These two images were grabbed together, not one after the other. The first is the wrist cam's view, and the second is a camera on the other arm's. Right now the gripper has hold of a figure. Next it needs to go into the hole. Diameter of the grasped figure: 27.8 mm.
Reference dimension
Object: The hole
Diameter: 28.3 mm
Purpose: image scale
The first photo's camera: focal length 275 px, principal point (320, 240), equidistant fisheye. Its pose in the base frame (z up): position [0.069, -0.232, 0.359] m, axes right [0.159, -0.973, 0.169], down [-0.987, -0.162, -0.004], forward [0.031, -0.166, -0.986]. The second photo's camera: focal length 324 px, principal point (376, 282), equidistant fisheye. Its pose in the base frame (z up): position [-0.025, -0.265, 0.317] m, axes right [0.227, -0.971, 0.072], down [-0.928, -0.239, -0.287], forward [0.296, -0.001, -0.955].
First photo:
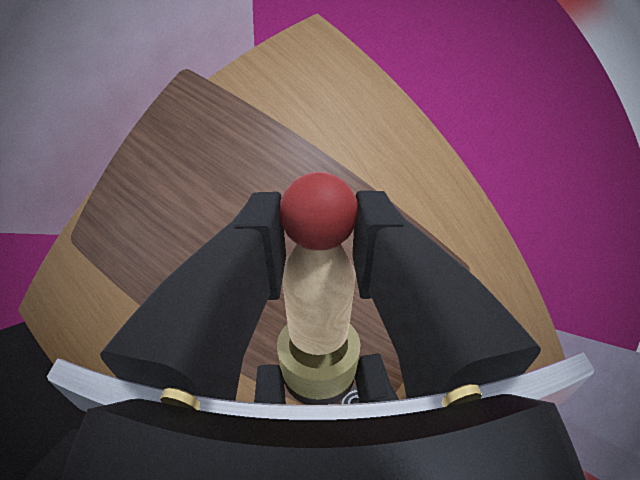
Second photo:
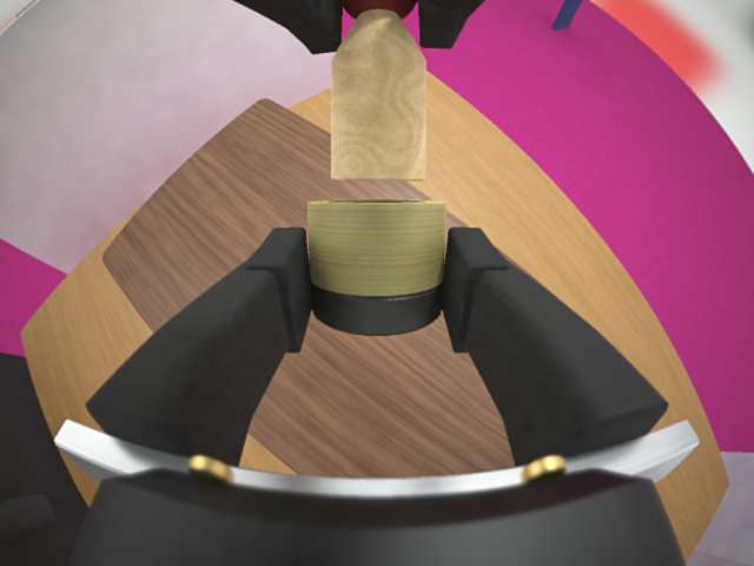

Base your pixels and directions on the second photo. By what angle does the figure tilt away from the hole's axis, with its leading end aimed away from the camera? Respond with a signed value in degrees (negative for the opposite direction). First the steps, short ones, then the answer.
Leading end at (378, 179)
50 mm back along its center line: (378, 25)
If it were straight, that would be at (378, 28)
The difference has a component of 3.8 px toward the camera
At about 1.43 px/mm, that's 3.8 / 1.43 = 2.7 mm
Its back end leans asin(2.7 / 50) = 3° that way, so its leading end points away from the camera
Answer: 3

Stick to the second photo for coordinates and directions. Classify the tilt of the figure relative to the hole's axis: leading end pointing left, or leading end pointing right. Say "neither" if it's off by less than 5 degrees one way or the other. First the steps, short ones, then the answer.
Leading end at (378, 179)
50 mm back along its center line: (378, 25)
If it were straight, that would be at (378, 28)
The difference has a component of 0.4 px right
At about 3.27 px/mm, that's 0.4 / 3.27 = 0.1 mm
Its back end leans asin(0.1 / 50) = 0° that way
Answer: neither

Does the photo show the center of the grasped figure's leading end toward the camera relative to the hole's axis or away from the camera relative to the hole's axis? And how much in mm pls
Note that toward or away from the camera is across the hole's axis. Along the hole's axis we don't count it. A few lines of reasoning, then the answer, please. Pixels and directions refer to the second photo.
The second photo: leading end at (378, 179), hole at (376, 200)
The first photo: leading end at (318, 330), hole at (318, 343)
Let g be the gap along the axis, d the offset away from the second photo's camera, and s the offset to the right in the second photo
s ≈ 0.4 mm
In the second photo it looks 6.4 mm out along the axis: 1.0 g + 0.03 d = 6.4
In the first photo it looks 6.3 mm out along the axis: 0.58 g + 0.81 d + 0.08 s = 6.3
Solving: g = 6.3 mm, d = 3.2 mm
Answer: Away, 3.2 mm
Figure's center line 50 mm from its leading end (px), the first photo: (318, 245)
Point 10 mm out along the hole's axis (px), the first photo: (318, 330)
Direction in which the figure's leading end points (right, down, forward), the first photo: [0.00, 0.81, 0.59]
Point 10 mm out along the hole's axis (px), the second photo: (376, 166)
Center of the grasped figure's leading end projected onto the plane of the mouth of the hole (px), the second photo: (378, 200)
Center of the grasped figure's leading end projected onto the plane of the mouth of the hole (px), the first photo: (318, 337)

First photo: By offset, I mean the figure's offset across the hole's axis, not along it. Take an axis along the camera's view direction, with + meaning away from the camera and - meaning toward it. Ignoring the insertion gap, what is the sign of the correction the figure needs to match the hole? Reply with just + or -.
-

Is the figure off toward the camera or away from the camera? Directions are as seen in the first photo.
away from the camera
